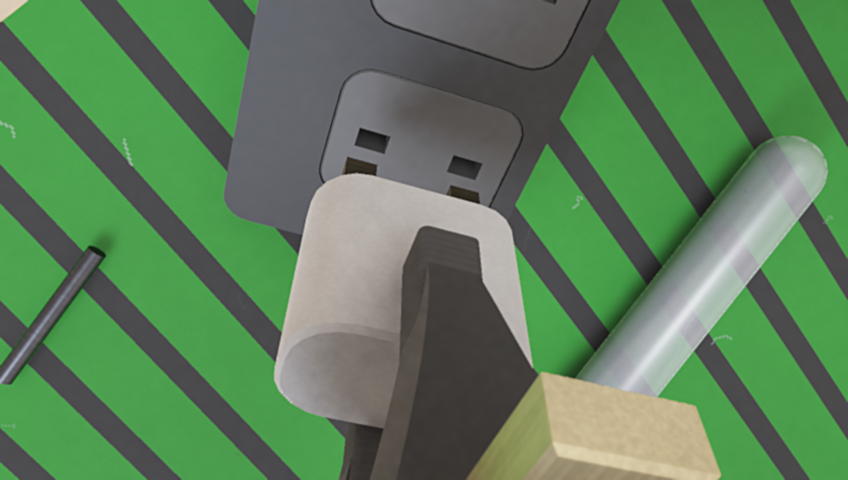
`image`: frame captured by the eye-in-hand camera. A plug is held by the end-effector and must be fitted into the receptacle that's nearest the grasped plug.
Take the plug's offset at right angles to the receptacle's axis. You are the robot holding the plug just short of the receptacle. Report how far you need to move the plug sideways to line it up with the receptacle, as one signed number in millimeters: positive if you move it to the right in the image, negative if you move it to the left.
+1 mm

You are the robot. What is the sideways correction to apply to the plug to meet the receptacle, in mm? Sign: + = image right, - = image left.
+1 mm

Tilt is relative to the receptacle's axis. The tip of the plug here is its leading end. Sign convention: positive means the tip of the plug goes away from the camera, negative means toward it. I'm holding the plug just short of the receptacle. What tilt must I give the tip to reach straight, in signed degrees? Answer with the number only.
2

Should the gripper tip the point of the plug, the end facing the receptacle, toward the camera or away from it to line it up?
Away from it

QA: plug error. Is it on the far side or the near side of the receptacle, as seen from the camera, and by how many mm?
Near side, 3 mm
